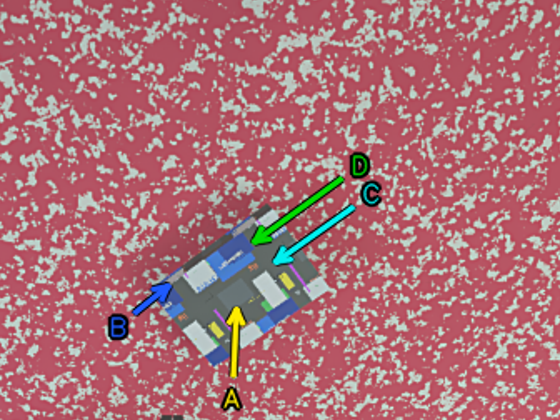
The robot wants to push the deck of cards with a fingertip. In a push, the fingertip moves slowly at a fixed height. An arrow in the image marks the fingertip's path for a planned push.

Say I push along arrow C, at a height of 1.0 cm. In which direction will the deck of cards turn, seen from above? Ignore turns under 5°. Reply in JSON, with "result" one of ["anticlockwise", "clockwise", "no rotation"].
{"result": "no rotation"}

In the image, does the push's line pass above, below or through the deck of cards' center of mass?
Through it

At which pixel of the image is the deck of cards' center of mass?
[239, 287]

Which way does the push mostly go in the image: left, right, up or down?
left

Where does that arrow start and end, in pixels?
From [352, 207] to [276, 261]
